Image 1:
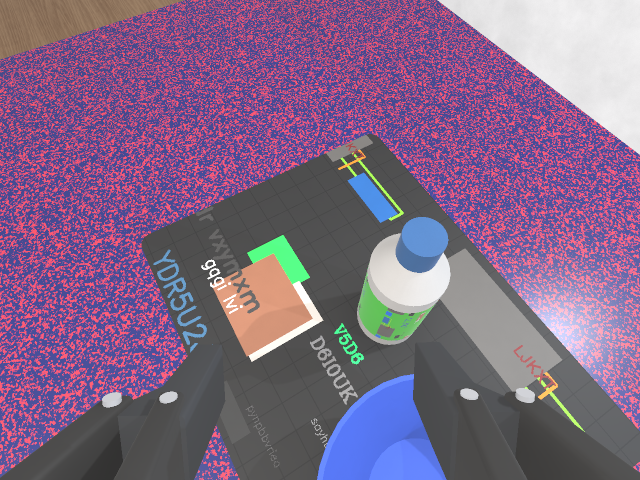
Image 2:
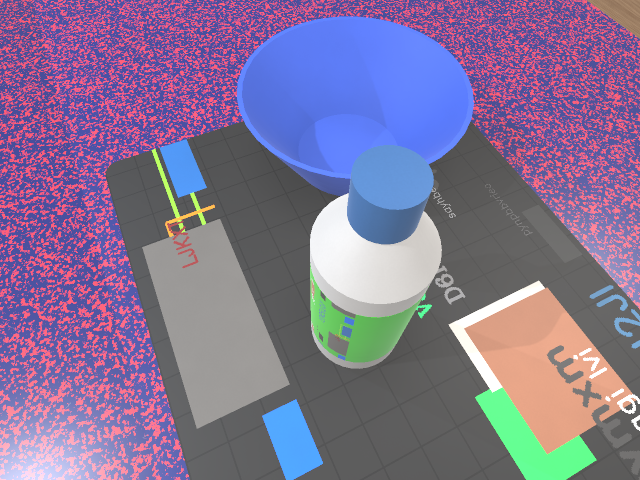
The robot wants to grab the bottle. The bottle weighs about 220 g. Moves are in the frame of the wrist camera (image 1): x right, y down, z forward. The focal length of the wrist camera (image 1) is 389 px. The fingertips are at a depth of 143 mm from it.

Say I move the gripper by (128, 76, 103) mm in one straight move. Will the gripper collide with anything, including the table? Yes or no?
No

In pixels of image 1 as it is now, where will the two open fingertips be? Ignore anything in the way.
(467, 438) and (577, 437)

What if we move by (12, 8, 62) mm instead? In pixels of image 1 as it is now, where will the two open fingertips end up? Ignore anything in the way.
(275, 349) and (408, 347)

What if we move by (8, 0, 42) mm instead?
(262, 342) and (409, 341)

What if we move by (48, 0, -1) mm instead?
(354, 375) and (546, 373)
